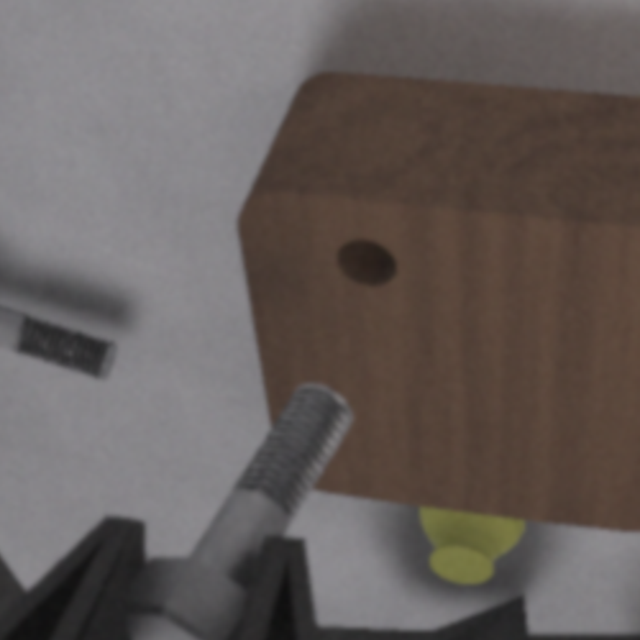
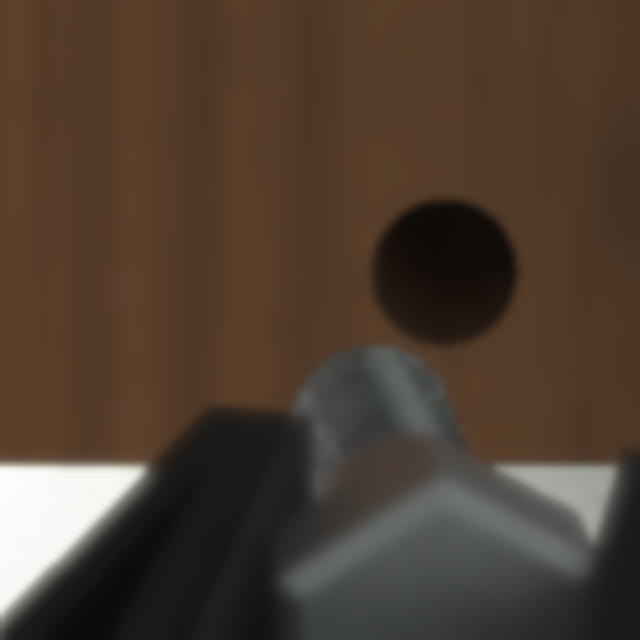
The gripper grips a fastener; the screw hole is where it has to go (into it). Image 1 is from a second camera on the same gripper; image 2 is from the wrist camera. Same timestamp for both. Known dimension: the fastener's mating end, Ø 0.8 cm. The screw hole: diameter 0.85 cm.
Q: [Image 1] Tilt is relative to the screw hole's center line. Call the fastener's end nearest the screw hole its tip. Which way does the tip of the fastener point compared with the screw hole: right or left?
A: Right

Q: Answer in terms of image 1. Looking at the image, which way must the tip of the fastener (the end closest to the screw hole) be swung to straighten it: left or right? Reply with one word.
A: left

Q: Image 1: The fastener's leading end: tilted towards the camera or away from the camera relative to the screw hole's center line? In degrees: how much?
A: Towards, 3°

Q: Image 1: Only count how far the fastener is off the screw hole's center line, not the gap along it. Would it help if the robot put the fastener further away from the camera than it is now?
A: Yes

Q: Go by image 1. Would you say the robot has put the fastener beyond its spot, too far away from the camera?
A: No
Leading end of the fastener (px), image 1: (324,405)
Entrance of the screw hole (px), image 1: (366,263)
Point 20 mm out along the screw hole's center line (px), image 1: (329,370)
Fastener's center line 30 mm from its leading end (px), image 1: (204,597)
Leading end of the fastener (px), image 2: (368,422)
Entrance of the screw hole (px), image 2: (444,272)
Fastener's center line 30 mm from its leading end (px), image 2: (425,613)
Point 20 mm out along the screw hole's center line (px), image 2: (408,357)
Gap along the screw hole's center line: 27 mm
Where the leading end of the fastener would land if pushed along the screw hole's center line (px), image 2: (422,298)
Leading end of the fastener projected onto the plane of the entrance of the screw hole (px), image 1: (374,256)
